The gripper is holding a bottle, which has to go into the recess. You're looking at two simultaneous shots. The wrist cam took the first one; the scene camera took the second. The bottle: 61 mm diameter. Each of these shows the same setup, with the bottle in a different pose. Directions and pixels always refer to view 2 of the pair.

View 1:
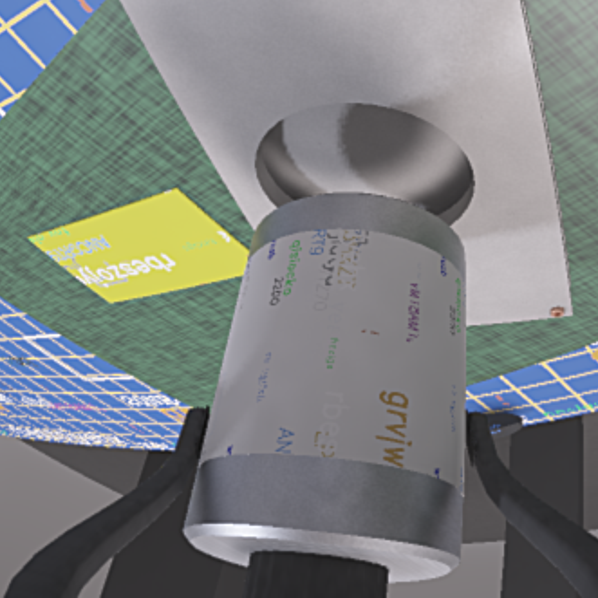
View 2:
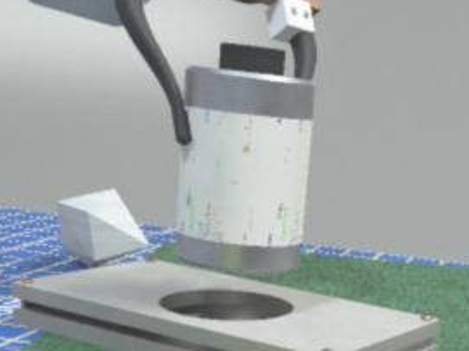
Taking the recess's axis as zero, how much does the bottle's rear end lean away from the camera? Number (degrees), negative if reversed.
2
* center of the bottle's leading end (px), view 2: (237, 262)
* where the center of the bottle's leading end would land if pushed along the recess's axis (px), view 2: (236, 306)

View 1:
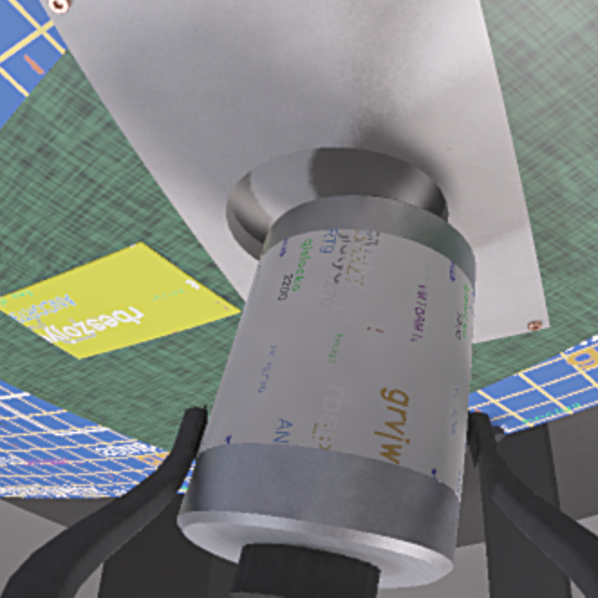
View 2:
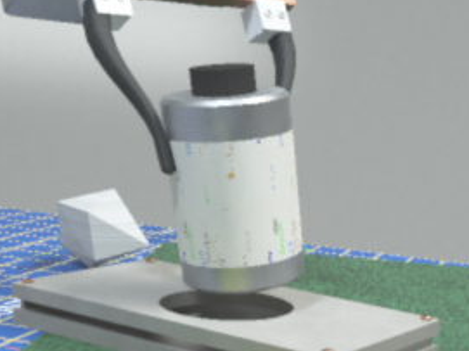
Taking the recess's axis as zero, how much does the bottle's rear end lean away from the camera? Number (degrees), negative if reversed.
-4
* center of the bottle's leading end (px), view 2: (244, 277)
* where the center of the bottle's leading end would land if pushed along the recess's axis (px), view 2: (243, 302)

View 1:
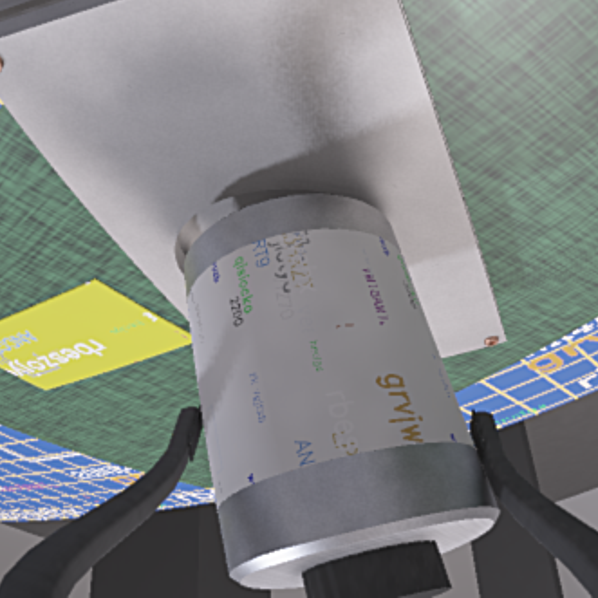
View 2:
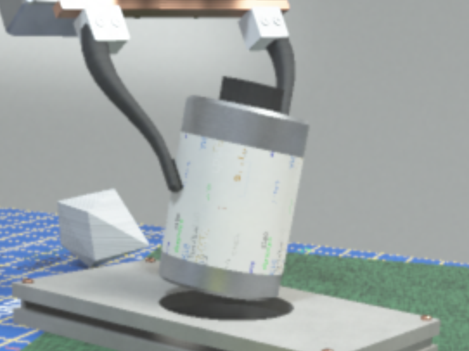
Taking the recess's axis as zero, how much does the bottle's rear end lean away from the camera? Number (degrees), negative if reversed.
5
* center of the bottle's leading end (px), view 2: (218, 287)
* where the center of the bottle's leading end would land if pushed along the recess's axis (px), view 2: (218, 299)

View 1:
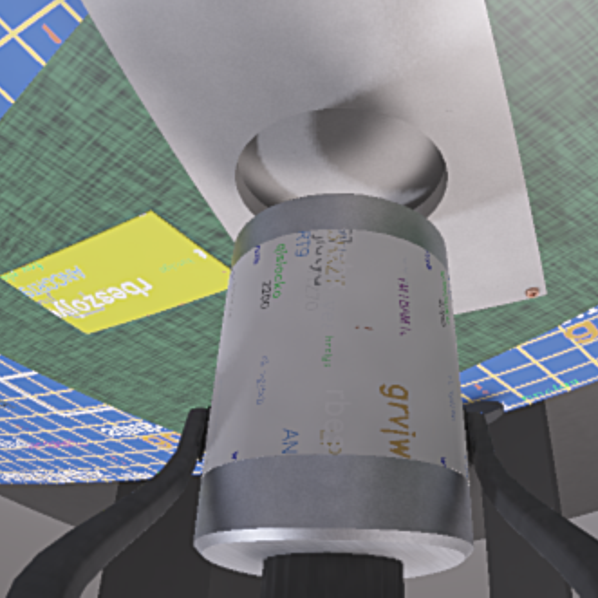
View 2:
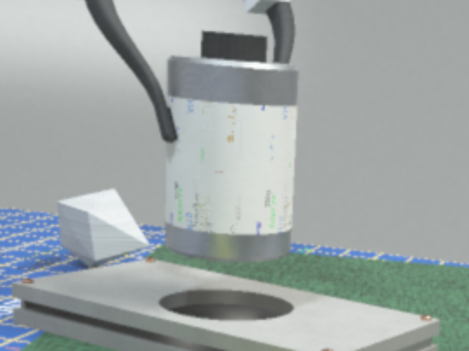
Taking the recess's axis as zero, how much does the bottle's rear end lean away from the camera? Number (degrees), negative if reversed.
0
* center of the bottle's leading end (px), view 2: (228, 250)
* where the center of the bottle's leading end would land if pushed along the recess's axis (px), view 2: (227, 304)

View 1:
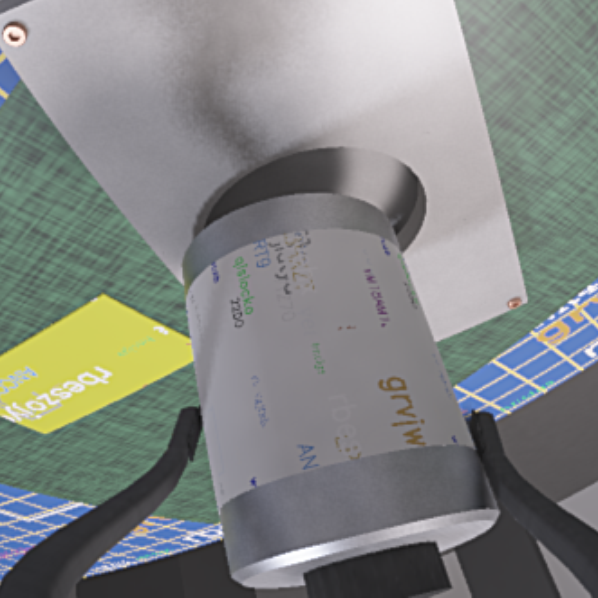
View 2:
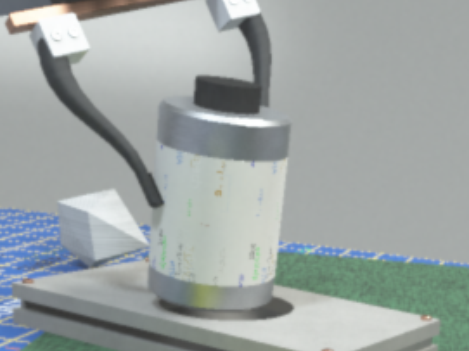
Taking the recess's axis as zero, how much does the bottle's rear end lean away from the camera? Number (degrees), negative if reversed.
-5
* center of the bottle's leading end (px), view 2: (210, 293)
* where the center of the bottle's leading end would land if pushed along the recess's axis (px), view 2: (210, 306)

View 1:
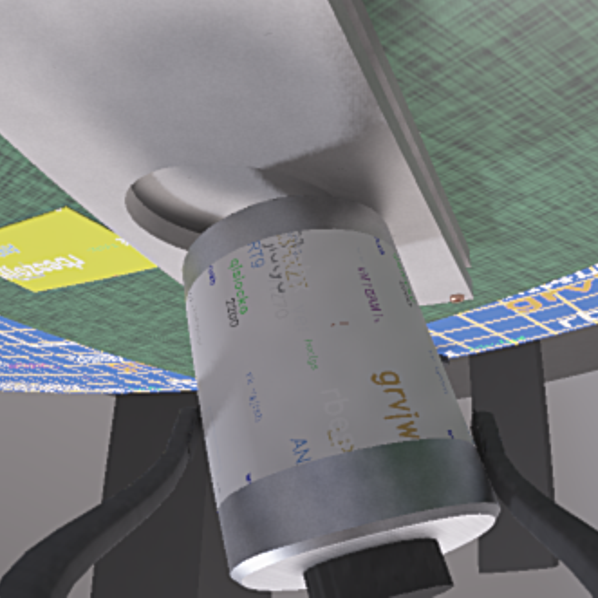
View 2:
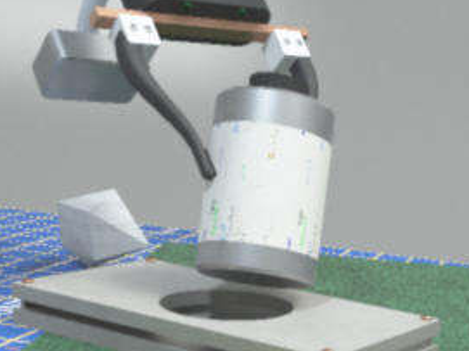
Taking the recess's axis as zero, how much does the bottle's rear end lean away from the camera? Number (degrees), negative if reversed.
19
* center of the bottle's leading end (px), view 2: (254, 279)
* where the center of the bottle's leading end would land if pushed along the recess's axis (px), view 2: (253, 301)
